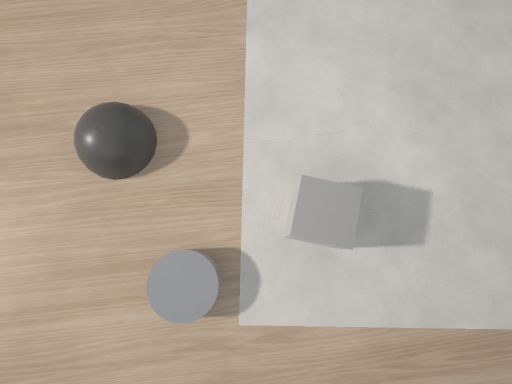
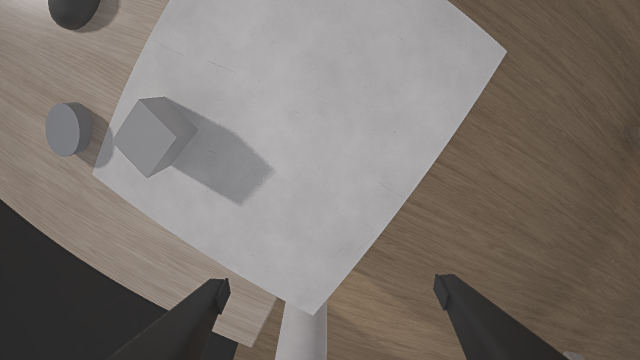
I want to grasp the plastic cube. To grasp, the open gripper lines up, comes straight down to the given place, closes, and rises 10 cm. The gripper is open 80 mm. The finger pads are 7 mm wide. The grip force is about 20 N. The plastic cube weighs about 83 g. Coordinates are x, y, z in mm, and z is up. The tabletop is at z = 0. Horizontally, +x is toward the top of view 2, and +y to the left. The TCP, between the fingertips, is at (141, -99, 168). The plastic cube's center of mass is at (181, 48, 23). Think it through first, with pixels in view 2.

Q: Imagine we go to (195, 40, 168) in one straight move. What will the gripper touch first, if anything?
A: Path of the gripper's tip: (331, 287) to (28, 153)
Height above the table: 168 mm to 168 mm
Nothing is in the way.
Answer: Nothing
